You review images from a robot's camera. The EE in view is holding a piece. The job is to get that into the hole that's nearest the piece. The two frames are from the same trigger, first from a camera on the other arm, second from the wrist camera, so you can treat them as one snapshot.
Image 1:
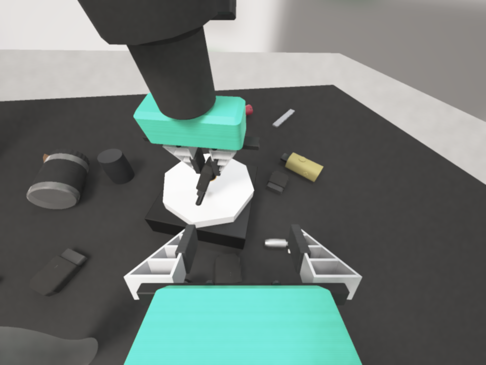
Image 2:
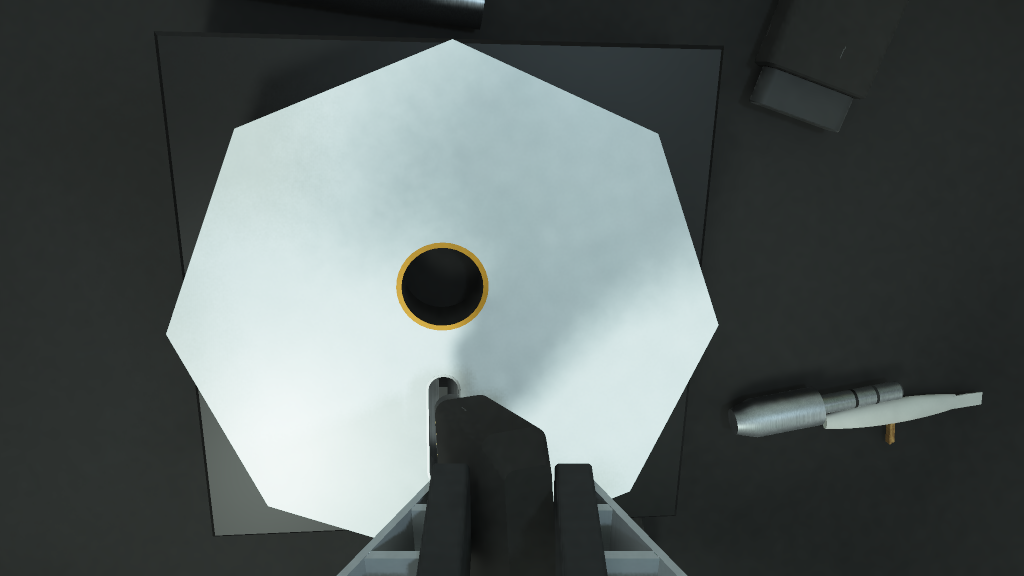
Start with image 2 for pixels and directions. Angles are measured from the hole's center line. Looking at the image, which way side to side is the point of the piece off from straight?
Left

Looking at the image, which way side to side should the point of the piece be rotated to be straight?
Right

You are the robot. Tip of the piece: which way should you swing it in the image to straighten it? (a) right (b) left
a

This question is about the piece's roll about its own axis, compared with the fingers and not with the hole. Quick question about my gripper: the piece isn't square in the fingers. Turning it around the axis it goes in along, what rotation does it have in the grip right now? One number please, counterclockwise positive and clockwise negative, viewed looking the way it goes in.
3.4°

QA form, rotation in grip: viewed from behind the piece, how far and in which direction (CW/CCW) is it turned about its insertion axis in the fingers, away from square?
3.4° CCW

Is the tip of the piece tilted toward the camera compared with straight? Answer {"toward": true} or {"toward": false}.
{"toward": false}

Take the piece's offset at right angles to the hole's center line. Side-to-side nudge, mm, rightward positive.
-2 mm

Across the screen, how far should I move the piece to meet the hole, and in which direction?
2 mm to the left

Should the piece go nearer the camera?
No

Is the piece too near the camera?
Yes
